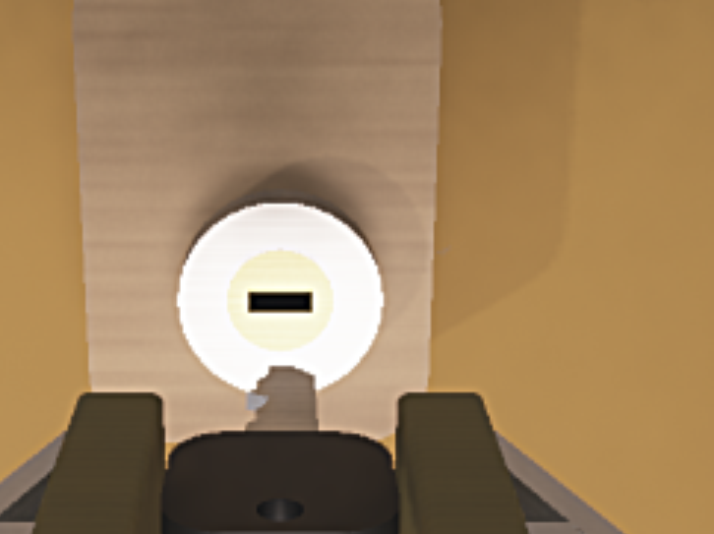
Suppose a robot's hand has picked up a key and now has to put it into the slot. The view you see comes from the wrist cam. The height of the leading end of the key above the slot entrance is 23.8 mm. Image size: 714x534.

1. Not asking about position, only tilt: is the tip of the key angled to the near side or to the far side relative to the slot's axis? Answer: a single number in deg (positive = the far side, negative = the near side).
0.0

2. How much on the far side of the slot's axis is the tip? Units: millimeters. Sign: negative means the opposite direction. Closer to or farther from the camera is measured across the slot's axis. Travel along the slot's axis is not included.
0.0

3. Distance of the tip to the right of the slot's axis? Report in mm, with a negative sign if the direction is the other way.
0.0

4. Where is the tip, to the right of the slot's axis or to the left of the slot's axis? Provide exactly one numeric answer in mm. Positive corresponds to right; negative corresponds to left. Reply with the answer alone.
0.0
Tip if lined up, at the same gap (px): [280, 372]
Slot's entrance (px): [280, 301]
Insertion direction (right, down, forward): [0.00, -0.33, 0.94]
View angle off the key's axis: 21.5 degrees
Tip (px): [280, 372]
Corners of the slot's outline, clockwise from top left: [247, 291], [313, 291], [312, 312], [247, 312]
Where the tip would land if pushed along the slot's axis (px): [280, 301]
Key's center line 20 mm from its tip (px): [280, 450]
